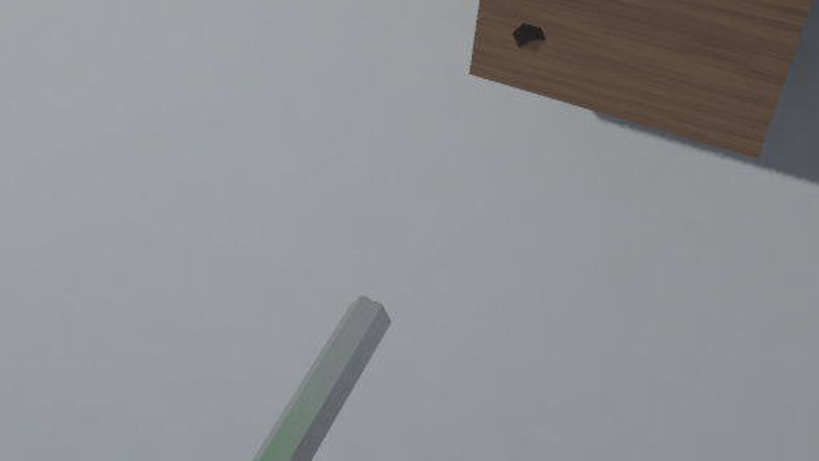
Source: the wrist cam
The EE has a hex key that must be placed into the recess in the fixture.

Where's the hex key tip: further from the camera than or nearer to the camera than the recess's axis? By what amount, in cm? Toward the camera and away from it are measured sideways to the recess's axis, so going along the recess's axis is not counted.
0.28 cm further

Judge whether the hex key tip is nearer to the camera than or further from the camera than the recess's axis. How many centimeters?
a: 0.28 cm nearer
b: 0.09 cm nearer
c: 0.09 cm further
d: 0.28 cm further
d
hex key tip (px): [372, 311]
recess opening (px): [529, 38]
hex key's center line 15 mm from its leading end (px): [320, 396]
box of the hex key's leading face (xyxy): [352, 294, 391, 327]
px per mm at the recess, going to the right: 6.1

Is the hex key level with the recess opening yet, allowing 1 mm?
no
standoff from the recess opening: 6.70 cm
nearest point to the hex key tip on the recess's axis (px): [372, 294]
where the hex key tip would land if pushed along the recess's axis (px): [528, 52]
